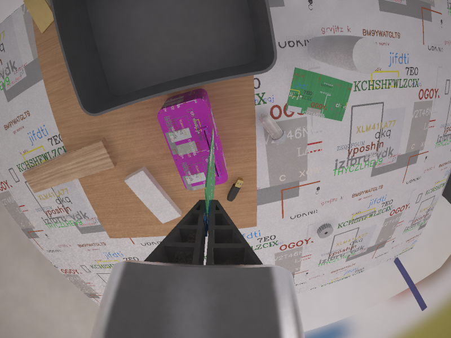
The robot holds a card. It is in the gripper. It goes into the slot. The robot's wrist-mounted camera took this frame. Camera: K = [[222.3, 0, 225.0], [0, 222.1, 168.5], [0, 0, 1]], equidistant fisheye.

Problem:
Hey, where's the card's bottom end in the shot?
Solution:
(213, 154)

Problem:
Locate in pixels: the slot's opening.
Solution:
(211, 154)

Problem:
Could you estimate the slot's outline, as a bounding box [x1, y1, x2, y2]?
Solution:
[203, 131, 218, 175]

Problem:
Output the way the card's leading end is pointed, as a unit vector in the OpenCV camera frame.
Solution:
[0.00, -0.54, 0.84]

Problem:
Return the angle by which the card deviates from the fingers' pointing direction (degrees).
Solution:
0°

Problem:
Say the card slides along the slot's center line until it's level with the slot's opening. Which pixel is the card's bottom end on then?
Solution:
(213, 147)

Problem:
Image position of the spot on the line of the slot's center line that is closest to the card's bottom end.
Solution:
(212, 161)

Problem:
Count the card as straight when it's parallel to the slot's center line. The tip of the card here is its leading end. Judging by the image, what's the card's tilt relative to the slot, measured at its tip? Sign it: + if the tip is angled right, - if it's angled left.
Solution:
5°

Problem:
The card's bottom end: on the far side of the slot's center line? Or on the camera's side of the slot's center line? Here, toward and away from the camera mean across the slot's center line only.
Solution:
camera's side

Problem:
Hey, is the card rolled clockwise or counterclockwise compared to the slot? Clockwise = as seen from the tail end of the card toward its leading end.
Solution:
clockwise

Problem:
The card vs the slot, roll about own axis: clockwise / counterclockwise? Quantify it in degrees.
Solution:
clockwise, 13°
